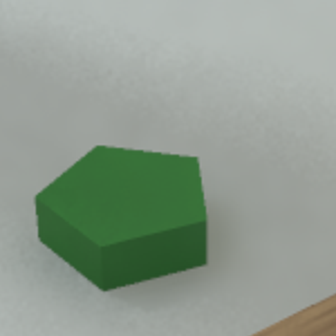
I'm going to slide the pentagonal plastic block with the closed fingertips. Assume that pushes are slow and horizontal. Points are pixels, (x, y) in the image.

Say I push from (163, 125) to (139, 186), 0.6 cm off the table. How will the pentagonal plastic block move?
It slides along with almost no turn.
